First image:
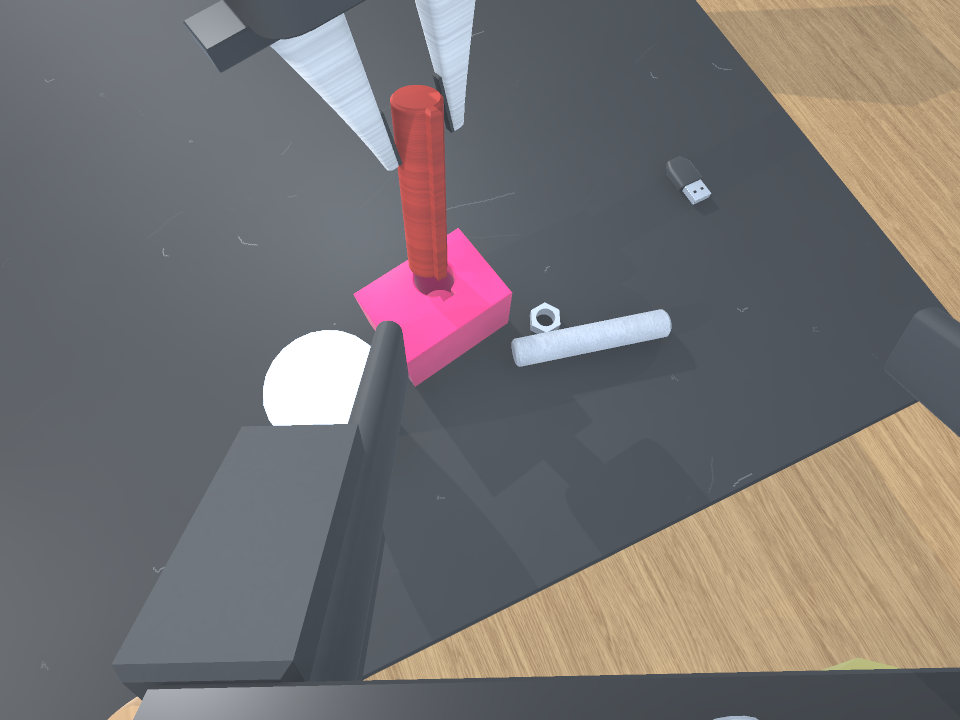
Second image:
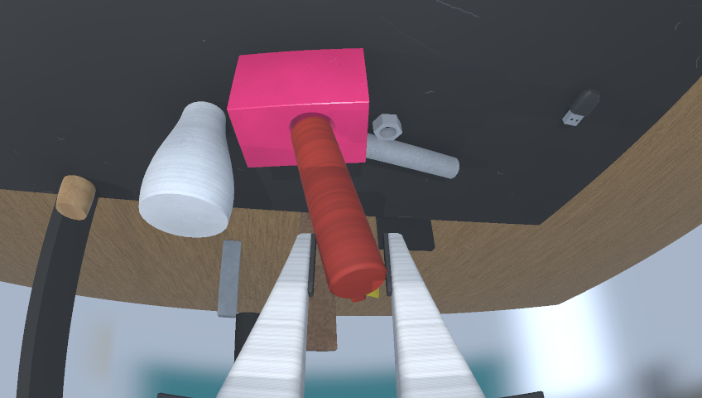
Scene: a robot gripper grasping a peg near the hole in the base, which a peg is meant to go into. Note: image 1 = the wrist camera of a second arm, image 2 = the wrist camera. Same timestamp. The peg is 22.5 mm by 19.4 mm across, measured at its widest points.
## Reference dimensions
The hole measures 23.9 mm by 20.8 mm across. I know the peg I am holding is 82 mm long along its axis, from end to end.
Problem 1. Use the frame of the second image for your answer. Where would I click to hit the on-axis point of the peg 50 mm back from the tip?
[335, 210]
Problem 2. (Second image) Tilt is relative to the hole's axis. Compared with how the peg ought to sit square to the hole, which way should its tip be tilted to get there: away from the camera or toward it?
Toward it
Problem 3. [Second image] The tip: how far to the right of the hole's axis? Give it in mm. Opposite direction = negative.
-0.4
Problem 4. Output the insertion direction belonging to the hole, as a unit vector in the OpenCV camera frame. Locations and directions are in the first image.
[0.00, 0.31, 0.95]
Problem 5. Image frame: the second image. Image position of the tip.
[311, 132]
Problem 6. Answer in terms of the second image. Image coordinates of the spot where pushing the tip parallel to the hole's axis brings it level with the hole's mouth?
[311, 122]
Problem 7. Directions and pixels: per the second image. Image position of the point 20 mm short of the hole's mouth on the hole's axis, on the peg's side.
[311, 161]
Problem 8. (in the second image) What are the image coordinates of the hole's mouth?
[312, 128]
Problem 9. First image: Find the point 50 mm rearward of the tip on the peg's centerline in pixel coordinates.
[422, 176]
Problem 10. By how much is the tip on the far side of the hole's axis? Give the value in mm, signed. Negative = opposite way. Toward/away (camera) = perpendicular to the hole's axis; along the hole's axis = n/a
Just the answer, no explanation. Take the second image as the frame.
-4.2
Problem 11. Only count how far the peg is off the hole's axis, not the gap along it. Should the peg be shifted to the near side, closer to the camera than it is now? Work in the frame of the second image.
No
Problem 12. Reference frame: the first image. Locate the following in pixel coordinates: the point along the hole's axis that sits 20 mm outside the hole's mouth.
[430, 257]
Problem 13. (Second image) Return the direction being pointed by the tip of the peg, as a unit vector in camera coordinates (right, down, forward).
[-0.26, -0.70, 0.67]
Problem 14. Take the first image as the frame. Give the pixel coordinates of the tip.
[428, 265]
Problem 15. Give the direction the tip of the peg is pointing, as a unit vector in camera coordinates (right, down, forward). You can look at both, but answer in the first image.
[-0.04, 0.58, 0.81]
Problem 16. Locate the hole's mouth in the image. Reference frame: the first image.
[434, 277]
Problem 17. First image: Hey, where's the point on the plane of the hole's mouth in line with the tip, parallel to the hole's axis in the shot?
[429, 271]
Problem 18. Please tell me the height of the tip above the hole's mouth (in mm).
6.4 mm
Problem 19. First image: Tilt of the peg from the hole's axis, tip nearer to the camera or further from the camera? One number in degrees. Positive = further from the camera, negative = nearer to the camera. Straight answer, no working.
-17
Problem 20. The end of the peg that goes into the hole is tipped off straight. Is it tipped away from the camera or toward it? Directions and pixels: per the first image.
toward
